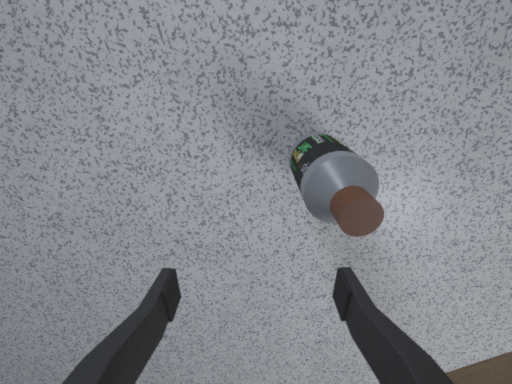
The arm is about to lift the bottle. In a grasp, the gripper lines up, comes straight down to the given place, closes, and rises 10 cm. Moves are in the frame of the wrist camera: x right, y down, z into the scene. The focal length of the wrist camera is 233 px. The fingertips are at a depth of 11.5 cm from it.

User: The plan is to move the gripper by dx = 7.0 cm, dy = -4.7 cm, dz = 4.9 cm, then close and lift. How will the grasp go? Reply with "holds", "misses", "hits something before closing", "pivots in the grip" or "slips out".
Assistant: holds

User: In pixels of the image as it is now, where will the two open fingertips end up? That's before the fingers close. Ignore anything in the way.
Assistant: (300, 188) and (409, 188)

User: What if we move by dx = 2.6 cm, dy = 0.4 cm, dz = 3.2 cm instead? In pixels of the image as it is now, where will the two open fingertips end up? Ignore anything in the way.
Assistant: (236, 268) and (357, 268)

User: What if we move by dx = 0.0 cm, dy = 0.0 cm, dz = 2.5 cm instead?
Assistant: (192, 266) and (320, 265)
